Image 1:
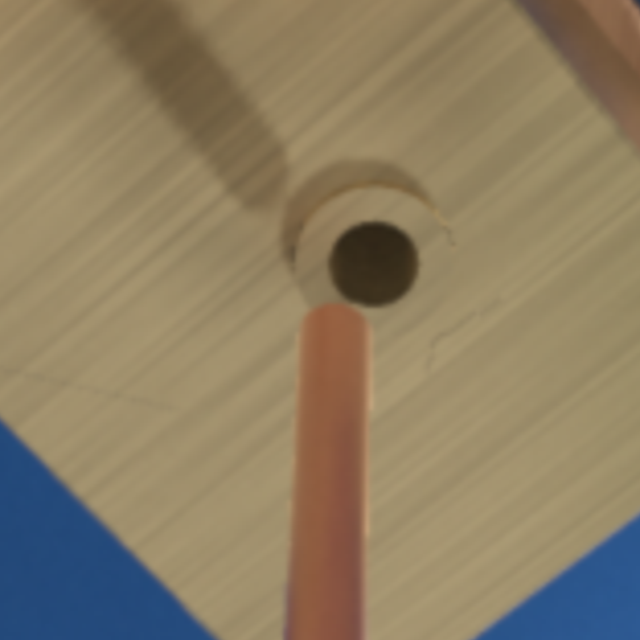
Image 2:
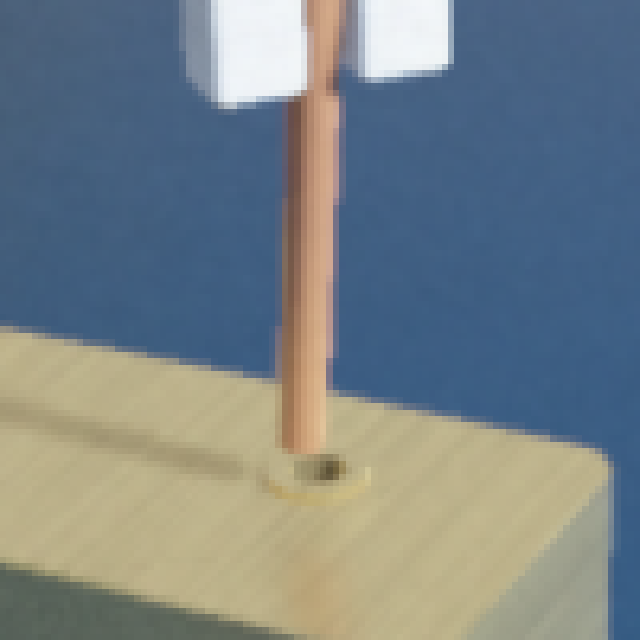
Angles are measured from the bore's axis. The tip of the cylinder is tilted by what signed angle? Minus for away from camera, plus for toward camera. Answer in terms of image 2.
-15.2°
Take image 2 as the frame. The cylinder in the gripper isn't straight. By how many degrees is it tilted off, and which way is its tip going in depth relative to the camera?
15.2°, tip away from the camera
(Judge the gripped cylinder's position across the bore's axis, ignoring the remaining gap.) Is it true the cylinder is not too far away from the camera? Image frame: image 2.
Yes
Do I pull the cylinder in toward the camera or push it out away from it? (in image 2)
Push it out away from the camera, 3.4 mm.
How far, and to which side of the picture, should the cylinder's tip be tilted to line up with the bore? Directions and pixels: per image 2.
3.4° to the right
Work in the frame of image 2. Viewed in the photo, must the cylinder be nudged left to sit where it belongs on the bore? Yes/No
No
